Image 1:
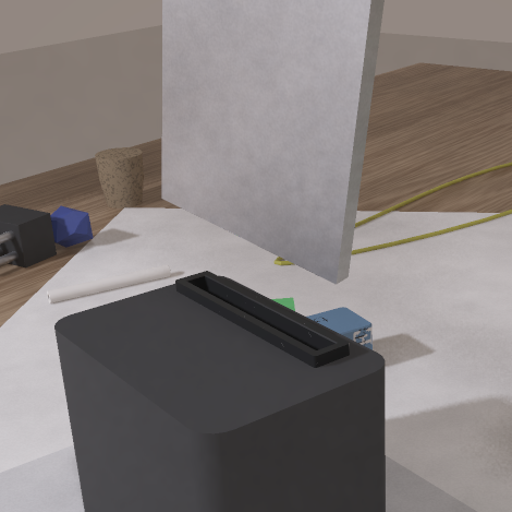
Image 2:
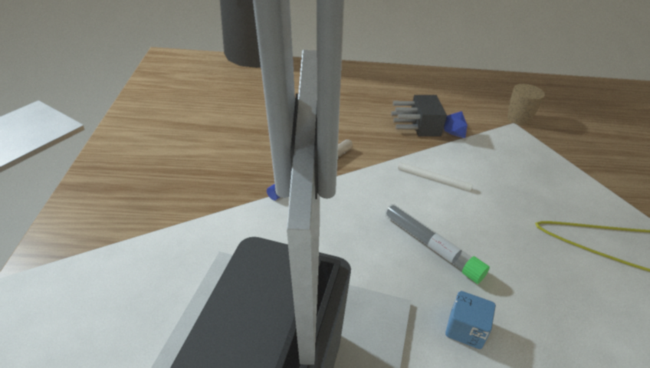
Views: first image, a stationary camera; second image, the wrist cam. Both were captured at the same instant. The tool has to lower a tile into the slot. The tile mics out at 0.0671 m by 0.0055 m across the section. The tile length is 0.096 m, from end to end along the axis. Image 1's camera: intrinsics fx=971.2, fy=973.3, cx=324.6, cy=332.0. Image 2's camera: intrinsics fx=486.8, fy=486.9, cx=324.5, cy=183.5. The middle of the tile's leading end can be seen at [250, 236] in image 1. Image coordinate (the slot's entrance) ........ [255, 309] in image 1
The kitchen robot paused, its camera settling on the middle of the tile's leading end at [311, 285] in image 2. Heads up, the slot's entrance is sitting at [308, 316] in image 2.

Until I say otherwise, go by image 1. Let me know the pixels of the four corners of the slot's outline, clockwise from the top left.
[186, 280], [204, 275], [336, 342], [316, 350]
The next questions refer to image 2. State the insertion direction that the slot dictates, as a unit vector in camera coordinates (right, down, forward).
[-0.06, 0.76, 0.65]
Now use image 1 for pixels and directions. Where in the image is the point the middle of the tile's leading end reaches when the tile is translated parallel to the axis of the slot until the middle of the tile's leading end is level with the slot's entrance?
[255, 309]
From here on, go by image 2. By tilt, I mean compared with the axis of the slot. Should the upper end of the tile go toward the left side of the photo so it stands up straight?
No
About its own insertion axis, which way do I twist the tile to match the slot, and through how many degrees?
Clockwise, through 14 degrees.
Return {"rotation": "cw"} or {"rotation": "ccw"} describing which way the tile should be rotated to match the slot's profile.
{"rotation": "cw"}
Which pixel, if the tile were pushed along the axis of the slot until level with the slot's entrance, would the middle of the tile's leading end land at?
[308, 316]
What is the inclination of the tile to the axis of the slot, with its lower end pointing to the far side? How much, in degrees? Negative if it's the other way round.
+12
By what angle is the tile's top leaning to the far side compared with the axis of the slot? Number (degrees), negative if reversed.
-12
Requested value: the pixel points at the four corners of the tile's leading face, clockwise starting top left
[308, 219], [320, 220], [314, 364], [300, 364]
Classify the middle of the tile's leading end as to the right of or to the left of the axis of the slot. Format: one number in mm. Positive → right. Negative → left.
0.0
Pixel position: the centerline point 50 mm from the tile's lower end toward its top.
[308, 220]
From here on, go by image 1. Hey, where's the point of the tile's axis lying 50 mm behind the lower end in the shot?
[260, 68]
